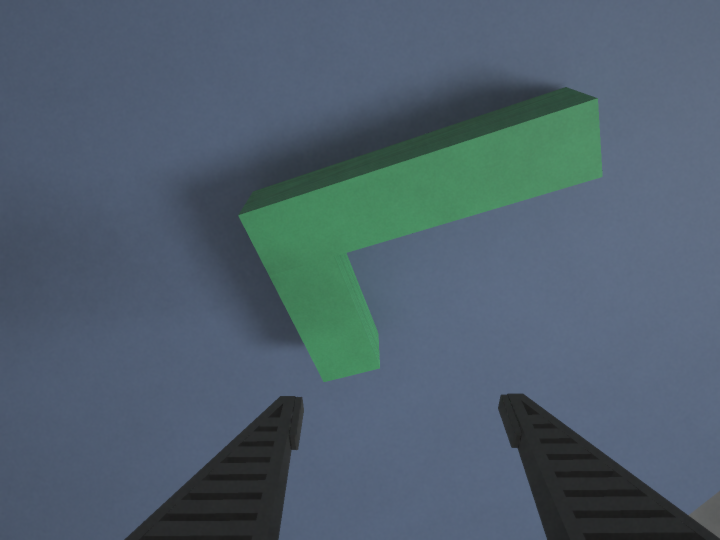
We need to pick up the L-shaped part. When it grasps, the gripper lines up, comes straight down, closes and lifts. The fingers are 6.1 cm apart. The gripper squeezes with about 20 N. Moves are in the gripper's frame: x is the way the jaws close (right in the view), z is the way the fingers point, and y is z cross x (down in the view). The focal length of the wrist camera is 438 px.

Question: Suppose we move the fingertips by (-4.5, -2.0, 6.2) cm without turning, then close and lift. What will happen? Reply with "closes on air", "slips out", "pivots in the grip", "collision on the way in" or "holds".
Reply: holds
